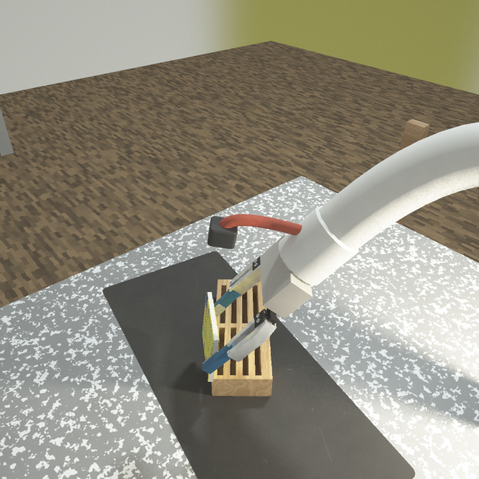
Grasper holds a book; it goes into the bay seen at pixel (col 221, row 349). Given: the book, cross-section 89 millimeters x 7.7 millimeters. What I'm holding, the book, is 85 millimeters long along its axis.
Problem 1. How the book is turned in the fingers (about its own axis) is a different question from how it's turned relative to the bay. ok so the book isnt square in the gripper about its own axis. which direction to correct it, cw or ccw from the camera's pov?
cw
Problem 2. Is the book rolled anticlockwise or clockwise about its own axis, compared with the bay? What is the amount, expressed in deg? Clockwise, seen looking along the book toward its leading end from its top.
Anticlockwise, 9 deg
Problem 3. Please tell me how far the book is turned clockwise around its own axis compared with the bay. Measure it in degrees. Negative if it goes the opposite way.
-9
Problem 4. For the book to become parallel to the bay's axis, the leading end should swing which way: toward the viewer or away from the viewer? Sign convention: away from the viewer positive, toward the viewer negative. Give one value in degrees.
-1
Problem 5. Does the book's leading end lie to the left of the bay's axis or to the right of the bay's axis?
Left
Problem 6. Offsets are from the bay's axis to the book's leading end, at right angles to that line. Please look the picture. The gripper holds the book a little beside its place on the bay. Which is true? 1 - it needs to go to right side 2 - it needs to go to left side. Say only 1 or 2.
1
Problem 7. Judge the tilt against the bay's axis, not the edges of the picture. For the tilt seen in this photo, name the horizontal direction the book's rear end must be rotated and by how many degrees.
Left, 7°
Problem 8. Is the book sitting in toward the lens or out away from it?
in
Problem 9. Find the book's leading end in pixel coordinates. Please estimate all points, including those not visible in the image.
(207, 355)
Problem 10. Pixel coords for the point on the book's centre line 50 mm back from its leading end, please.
(210, 332)
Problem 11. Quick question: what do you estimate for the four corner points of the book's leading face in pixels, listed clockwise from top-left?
(202, 332), (206, 332), (212, 381), (208, 381)
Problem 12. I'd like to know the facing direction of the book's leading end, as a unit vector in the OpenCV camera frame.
[-0.13, 0.80, 0.58]
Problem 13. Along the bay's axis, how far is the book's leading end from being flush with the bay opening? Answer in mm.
3.5 mm
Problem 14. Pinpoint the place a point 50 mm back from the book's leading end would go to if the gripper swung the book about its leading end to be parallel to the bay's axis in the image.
(206, 331)
